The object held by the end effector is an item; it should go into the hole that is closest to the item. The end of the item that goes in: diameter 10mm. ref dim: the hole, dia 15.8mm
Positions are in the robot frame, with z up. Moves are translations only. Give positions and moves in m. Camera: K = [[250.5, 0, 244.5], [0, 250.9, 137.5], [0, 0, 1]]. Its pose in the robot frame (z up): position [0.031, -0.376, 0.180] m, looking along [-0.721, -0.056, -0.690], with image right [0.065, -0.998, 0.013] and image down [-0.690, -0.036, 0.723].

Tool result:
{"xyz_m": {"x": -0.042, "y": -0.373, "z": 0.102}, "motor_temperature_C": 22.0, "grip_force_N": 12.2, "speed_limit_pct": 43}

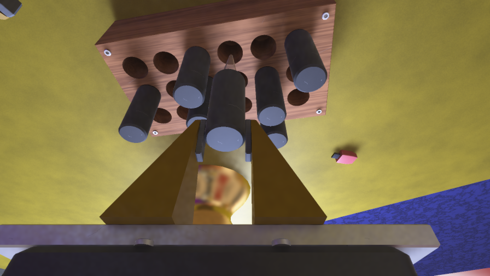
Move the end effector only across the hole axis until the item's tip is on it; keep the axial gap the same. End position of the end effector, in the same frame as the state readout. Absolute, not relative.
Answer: {"x": -0.046, "y": -0.372, "z": 0.102}
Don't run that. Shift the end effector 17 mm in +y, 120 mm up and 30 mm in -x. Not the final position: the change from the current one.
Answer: {"x": -0.030, "y": 0.017, "z": 0.120}
